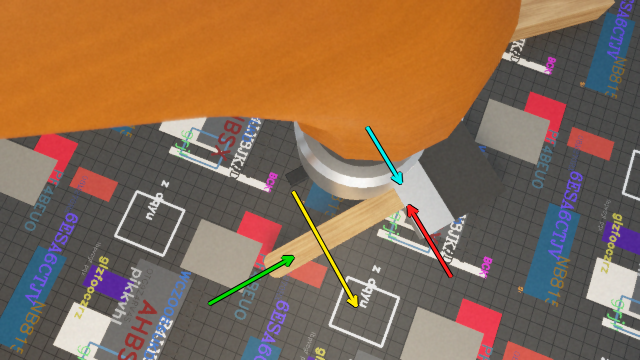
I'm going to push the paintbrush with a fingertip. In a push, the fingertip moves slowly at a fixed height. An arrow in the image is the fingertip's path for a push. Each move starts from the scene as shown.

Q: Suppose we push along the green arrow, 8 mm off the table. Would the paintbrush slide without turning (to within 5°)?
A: Yes

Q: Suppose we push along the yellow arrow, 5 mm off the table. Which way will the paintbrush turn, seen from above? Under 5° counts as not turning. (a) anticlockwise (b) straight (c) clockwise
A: a
